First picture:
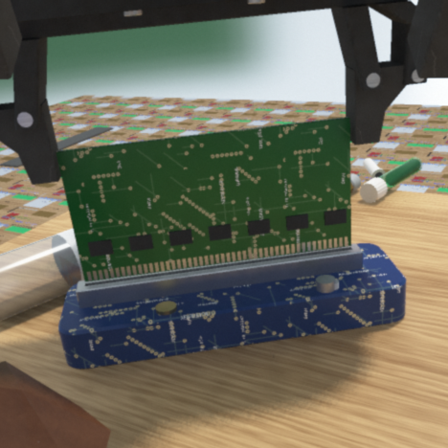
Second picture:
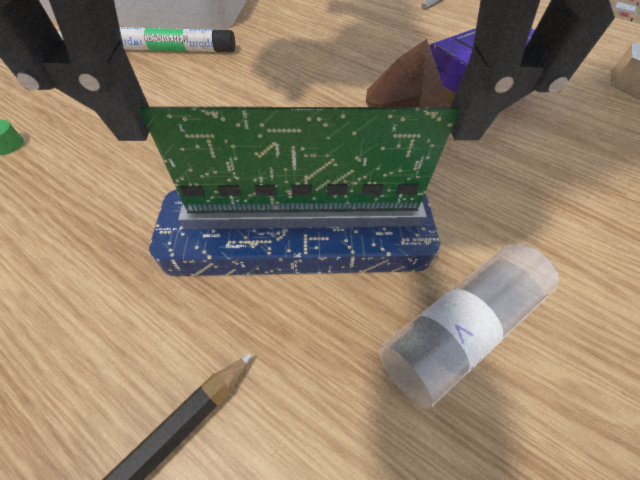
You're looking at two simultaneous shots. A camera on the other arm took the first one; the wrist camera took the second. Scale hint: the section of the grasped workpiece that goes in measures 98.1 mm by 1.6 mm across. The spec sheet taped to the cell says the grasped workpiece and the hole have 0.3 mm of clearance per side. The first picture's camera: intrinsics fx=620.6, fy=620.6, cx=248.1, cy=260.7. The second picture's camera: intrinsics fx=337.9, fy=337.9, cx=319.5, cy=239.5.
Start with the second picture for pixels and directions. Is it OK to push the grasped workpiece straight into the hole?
Yes. It's lined up and straight, so slide it straight in.
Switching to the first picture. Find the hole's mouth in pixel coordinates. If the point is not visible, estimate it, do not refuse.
[221, 266]
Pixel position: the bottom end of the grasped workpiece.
[220, 262]
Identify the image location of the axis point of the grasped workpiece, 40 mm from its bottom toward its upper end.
[208, 156]
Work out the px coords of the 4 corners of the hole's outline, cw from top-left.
[90, 282], [346, 247], [347, 250], [90, 285]
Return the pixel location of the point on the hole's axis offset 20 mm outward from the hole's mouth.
[215, 215]
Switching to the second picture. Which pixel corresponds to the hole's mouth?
[304, 210]
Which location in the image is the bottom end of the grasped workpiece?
[304, 208]
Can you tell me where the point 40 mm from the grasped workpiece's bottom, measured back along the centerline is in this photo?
[303, 129]
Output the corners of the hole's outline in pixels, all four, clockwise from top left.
[192, 209], [413, 206], [414, 210], [191, 213]
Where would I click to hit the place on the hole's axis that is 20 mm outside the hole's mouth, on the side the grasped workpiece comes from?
[303, 176]
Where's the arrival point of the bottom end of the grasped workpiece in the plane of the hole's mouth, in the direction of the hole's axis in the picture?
[304, 210]
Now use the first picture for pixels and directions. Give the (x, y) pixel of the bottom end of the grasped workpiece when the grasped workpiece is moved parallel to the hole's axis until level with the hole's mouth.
[221, 266]
